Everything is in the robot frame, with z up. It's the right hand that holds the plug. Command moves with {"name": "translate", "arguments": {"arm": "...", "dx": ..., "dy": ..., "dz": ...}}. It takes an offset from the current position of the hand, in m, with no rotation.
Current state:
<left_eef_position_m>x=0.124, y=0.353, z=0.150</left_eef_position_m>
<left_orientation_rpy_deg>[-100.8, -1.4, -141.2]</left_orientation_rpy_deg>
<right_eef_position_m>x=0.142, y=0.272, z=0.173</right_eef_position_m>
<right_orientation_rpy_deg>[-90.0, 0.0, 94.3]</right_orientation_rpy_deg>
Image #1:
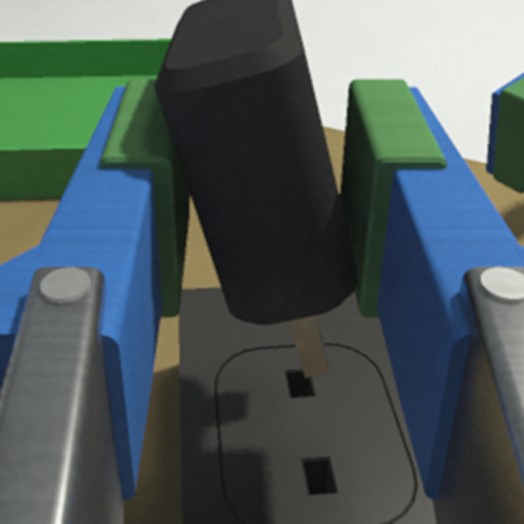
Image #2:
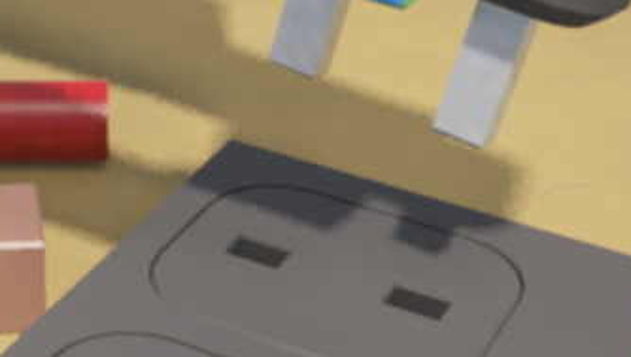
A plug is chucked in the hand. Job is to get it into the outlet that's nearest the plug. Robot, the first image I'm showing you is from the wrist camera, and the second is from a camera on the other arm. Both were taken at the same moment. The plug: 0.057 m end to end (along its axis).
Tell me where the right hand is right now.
x=0.142, y=0.272, z=0.173

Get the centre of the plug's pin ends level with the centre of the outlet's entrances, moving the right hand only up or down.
{"name": "translate", "arguments": {"arm": "right", "dx": 0.000, "dy": 0.000, "dz": -0.025}}

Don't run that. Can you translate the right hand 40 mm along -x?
{"name": "translate", "arguments": {"arm": "right", "dx": -0.040, "dy": 0.000, "dz": 0.000}}

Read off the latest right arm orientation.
[-90.0, 0.0, 94.3]
